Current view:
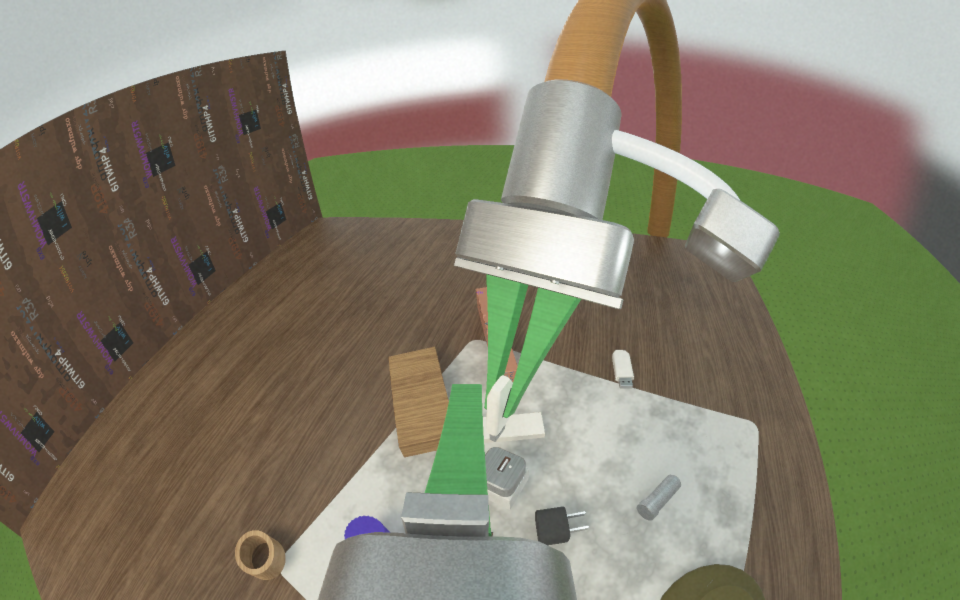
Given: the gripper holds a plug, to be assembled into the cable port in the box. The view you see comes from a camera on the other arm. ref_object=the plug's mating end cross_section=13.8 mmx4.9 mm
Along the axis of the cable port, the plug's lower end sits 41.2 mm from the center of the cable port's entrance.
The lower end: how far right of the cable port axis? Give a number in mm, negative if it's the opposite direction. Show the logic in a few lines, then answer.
Lower end at (497, 434), cable port at (504, 464)
Gap along the axis ≈ 41.2 mm
Pushed straight in, it lands at (499, 461)
Its miss has a component of 4.2 px left
Scale that way ≈ 1.3 px/mm
Offset = 4.2 / 1.3 = 3.2 mm
Answer: -3.2

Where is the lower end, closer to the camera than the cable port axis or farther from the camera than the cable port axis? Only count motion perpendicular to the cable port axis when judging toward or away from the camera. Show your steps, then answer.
Lower end at (497, 434), cable port at (504, 464)
Gap along the axis ≈ 41.2 mm
Pushed straight in, it lands at (499, 461)
Its miss has a component of 3.1 px farther from the camera
Scale that way ≈ 1.11 px/mm
Offset = 3.1 / 1.11 = 2.8 mm
Answer: farther

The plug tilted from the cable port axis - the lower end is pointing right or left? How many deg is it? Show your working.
Lower end at (497, 434)
50 mm back along its center line: (500, 386)
If it were straight, that would be at (493, 388)
The difference has a component of 7.4 px right
At about 1.71 px/mm, that's 7.4 / 1.71 = 4.3 mm
Its back end leans asin(4.3 / 50) = 5° that way, so its lower end points left
Answer: 5° left

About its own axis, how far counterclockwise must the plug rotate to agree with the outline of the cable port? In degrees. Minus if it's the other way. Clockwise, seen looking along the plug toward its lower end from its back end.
0

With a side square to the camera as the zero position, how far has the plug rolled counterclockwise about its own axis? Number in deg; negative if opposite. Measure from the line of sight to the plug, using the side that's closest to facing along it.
-26
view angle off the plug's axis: 34°
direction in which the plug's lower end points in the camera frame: [-0.01, 0.83, 0.56]
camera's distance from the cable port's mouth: 28.6 cm
